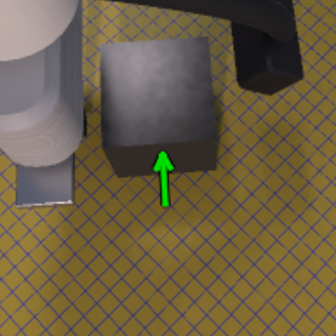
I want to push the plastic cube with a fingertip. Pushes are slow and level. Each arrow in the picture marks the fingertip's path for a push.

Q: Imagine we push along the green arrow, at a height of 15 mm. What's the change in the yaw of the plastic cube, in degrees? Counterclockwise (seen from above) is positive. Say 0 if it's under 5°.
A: 0
